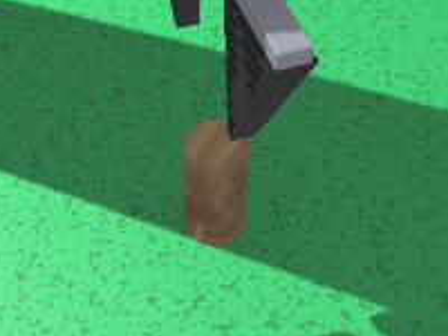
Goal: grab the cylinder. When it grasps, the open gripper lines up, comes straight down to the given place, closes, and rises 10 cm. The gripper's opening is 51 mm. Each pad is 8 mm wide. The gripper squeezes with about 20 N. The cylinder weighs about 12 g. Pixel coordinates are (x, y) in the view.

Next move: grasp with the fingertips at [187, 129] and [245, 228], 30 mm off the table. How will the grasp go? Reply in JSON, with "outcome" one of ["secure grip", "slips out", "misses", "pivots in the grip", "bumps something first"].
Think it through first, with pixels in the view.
Way in: clear.
The fingers overlap it by 16 mm from their tips.
Width at the pads: 23 mm
Once gripped, the pads press on it head-on.
Weight: about 12 g
Center of mass: [214, 184], 1 mm horizontally from the middle of where it's gripped
The pads can hold that.
Answer: {"outcome": "secure grip"}
